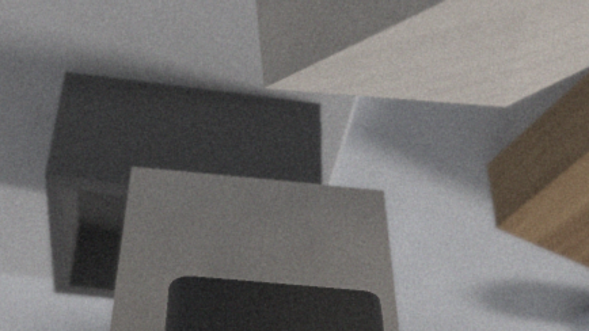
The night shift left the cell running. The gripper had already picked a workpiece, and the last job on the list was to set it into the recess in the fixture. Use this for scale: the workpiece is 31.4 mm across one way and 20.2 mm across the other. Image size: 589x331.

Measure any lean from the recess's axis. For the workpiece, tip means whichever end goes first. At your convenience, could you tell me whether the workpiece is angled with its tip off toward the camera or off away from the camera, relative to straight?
Away
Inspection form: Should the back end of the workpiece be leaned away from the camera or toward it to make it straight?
The back end should be leaned 5.2° away from the camera.
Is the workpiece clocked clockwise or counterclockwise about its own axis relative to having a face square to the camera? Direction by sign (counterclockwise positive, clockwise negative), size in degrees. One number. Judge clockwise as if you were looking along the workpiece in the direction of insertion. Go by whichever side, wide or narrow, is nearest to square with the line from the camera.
-5.7
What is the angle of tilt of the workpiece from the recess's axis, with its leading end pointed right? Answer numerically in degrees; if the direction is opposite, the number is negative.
-0.5
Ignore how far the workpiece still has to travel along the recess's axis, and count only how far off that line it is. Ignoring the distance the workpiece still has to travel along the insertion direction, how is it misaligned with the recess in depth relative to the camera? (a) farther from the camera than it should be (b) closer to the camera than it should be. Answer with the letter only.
b
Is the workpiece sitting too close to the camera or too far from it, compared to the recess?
Too close
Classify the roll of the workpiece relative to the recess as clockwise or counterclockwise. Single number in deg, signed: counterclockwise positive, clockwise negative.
+1.5
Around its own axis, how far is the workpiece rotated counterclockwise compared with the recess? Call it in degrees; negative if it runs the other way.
+1.5
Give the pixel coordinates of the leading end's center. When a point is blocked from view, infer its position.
(250, 233)
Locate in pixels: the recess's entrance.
(178, 252)
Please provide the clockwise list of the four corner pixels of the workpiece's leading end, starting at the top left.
(137, 167), (377, 190), (348, 290), (135, 271)
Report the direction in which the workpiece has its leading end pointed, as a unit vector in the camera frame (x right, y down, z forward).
[0.01, -0.80, 0.60]
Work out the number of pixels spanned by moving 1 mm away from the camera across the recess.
4.0
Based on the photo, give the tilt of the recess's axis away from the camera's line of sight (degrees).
51.6°
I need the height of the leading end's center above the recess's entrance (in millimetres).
12 mm
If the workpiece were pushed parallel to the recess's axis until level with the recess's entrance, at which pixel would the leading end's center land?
(252, 166)
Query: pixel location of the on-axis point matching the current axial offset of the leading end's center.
(173, 314)
